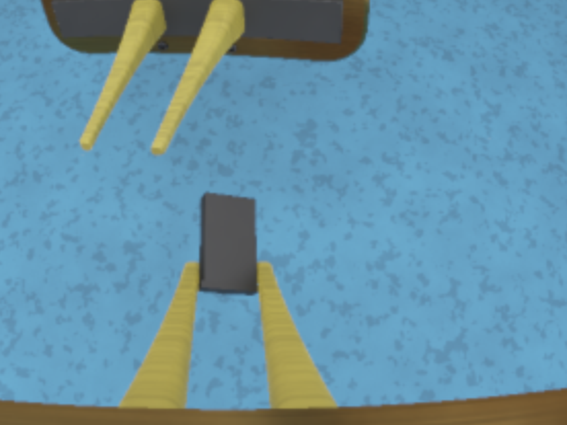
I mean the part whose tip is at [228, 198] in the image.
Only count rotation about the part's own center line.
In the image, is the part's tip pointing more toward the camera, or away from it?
Away
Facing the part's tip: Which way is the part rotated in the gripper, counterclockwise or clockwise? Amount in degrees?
Counterclockwise, 20°
